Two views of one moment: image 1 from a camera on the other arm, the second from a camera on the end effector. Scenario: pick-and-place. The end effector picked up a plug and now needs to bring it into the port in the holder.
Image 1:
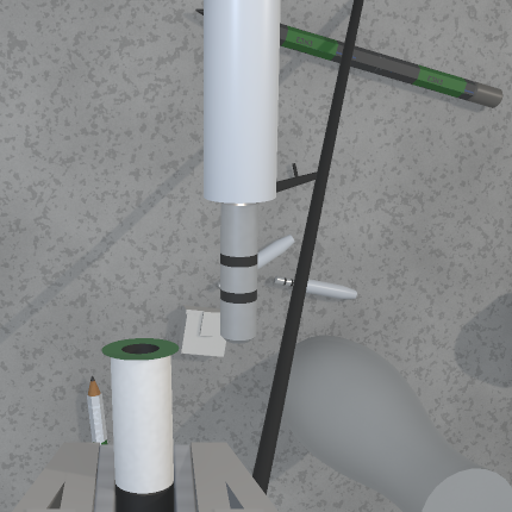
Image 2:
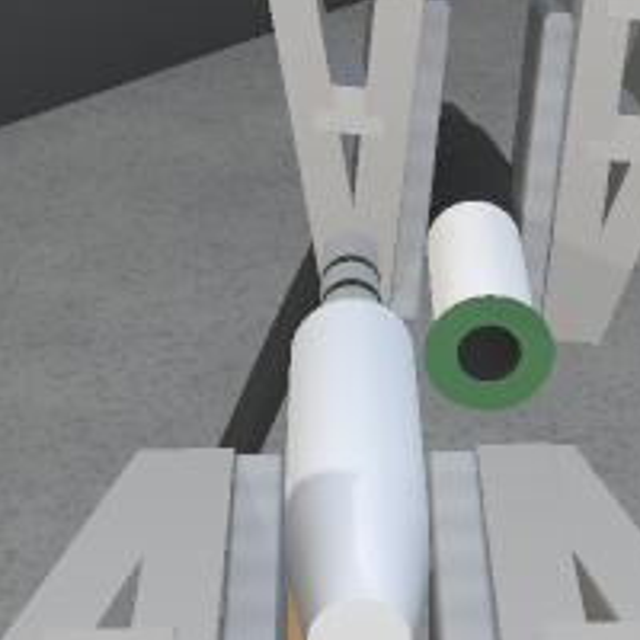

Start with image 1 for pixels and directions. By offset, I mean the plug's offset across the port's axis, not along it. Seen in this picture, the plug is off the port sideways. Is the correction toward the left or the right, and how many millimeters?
Toward the left, 10 mm
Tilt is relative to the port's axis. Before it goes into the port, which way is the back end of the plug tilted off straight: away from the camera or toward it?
The back end is tilted 5° toward the camera.
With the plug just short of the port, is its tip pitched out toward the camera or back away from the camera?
Back away from the camera
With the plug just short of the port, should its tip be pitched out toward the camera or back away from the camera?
Out toward the camera
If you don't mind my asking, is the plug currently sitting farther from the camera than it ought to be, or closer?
closer
